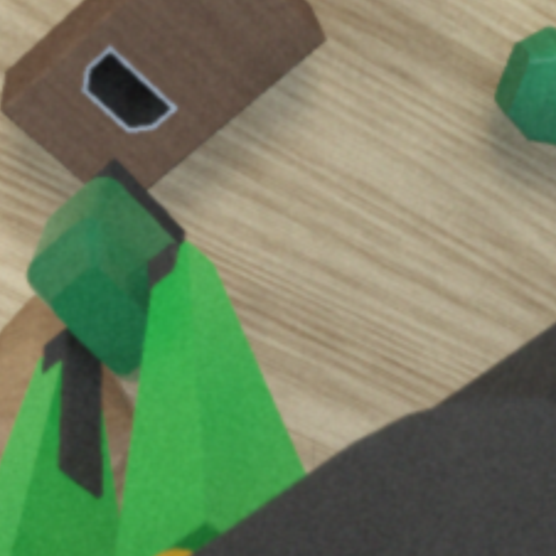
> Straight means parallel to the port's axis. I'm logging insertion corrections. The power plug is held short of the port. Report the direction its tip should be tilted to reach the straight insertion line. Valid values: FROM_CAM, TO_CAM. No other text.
TO_CAM
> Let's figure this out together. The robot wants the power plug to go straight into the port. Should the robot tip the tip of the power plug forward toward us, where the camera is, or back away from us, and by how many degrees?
Forward toward us, 11 degrees.
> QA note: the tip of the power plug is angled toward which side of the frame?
Right
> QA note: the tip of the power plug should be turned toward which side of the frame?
Left
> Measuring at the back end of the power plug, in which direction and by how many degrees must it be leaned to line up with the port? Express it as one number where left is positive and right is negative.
-6°
